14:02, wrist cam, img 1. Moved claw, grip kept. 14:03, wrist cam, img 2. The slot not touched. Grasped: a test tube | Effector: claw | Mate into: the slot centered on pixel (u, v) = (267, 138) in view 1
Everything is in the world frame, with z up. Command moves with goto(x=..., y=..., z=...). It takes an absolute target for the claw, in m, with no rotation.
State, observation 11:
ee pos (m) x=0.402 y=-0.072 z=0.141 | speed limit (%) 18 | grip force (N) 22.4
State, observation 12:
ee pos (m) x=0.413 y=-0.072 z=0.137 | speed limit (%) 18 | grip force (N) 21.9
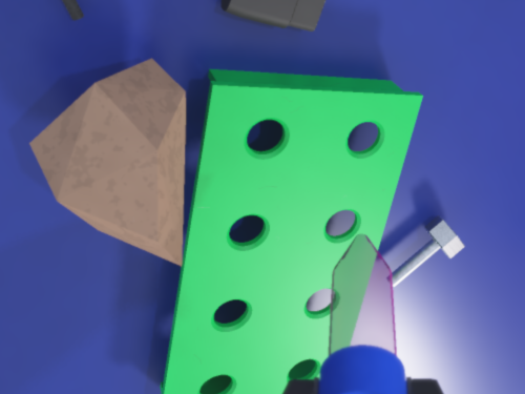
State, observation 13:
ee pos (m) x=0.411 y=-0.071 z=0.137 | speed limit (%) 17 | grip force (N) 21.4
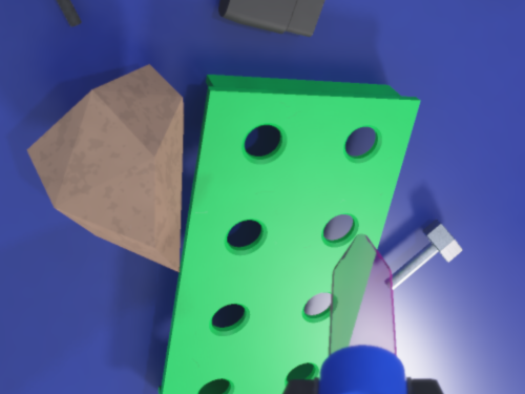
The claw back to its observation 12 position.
goto(x=0.413, y=-0.072, z=0.137)
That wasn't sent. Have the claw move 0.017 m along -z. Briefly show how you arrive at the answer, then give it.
Now at x=0.411 y=-0.071 z=0.137
Move by x=0.000 y=0.000 z=-0.017
x: 0.411 + 0.000 = 0.411
y: -0.071 + 0.000 = -0.071
z: 0.137 - 0.017 = 0.120
=> goto(x=0.411, y=-0.071, z=0.120)
